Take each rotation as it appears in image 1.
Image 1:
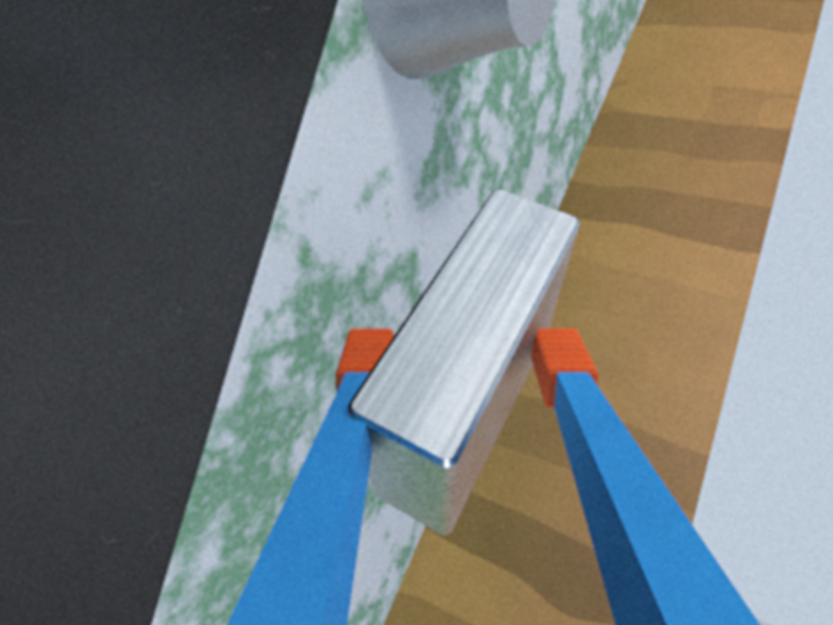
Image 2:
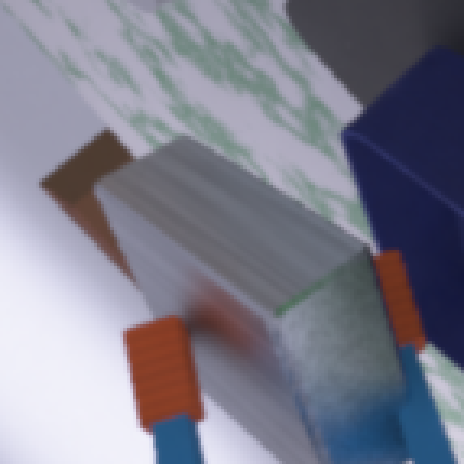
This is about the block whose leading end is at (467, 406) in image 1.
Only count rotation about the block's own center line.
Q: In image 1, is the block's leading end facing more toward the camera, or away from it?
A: away
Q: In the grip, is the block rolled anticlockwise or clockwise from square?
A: clockwise
